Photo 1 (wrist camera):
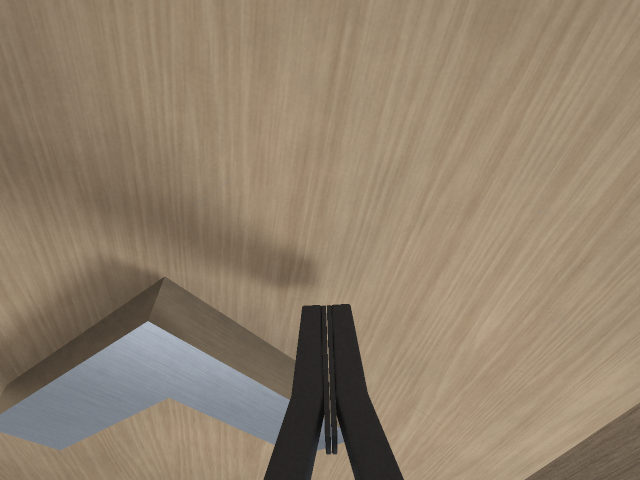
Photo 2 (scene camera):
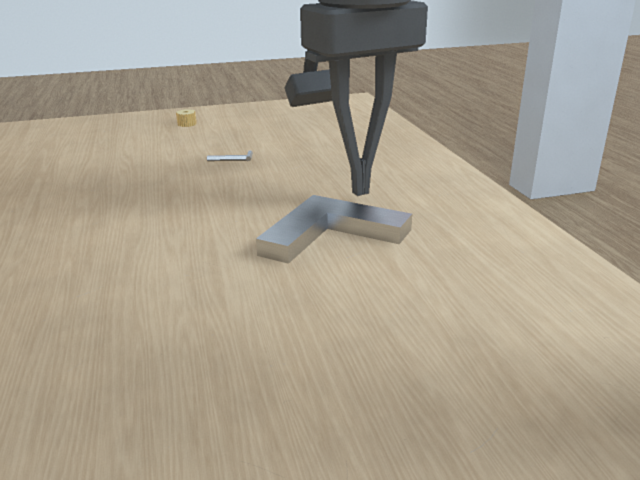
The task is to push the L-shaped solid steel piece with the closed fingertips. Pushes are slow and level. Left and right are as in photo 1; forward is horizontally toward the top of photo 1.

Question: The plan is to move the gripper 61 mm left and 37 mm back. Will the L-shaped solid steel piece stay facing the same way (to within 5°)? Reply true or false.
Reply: false

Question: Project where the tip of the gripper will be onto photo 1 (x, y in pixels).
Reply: [144, 387]

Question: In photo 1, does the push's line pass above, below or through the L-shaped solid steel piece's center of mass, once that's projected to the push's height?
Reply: Above it

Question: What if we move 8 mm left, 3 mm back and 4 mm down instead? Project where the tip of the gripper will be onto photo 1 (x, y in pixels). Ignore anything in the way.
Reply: [298, 311]

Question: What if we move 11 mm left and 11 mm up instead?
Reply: [283, 354]
